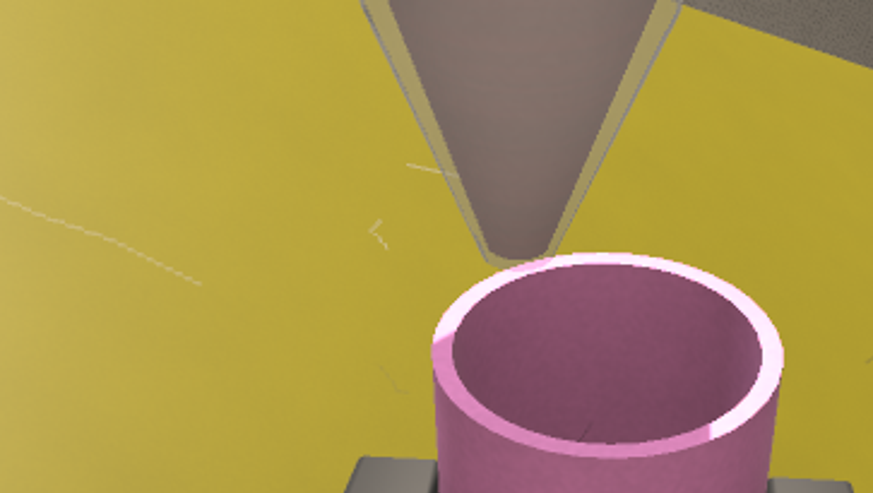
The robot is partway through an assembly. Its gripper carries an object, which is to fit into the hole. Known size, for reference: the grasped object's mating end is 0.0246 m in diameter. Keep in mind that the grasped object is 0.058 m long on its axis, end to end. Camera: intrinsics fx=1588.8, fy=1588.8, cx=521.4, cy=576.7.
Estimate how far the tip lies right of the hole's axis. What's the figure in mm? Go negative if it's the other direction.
-8
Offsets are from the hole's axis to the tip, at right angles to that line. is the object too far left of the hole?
yes
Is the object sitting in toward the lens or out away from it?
out
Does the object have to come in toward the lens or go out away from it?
in
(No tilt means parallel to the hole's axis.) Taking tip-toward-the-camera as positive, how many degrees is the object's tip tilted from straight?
2 degrees
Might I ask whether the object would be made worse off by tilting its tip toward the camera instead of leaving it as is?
Yes
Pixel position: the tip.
[517, 252]
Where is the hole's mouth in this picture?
[606, 347]
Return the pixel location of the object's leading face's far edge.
[518, 235]
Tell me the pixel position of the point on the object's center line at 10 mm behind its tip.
[519, 144]
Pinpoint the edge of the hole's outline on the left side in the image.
[452, 345]
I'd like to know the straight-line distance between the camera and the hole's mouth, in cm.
13.6 cm
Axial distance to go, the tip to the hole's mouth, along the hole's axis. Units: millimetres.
5 mm
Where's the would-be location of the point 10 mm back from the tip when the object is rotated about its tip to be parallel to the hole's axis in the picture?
[516, 146]
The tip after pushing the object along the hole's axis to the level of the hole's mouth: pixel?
[518, 303]
